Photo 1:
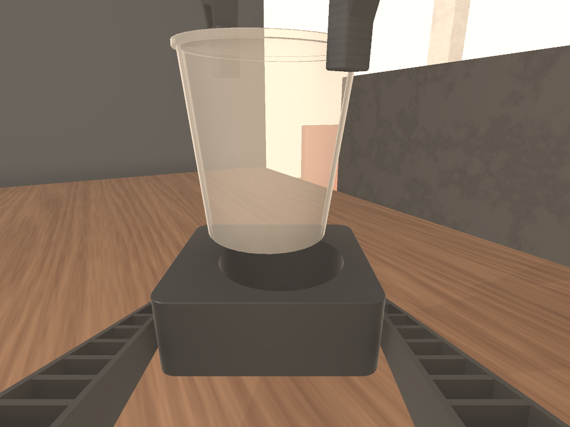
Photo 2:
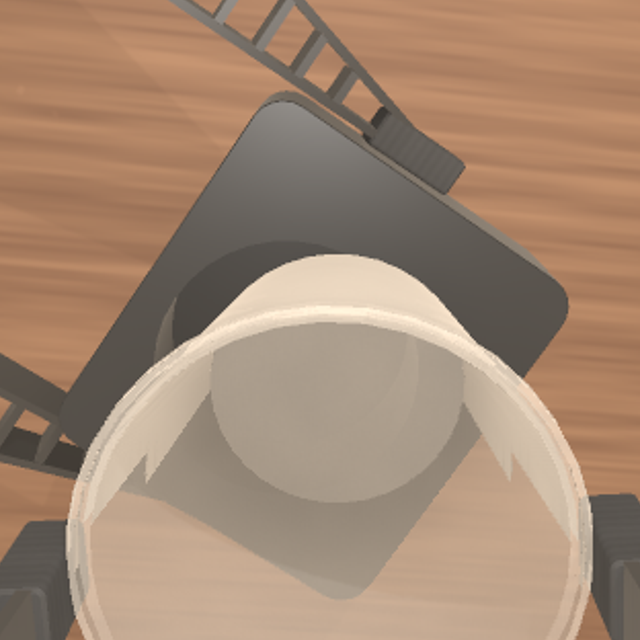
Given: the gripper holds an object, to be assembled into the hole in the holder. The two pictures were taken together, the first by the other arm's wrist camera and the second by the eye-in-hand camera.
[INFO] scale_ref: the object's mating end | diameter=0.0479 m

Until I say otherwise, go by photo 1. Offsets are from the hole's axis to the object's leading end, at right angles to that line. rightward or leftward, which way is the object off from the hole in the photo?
leftward

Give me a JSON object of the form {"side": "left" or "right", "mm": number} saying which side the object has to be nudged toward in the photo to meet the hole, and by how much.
{"side": "right", "mm": 5.6}

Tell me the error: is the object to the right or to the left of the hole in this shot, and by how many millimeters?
To the left, 5.6 millimeters

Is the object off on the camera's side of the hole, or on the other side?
the other side
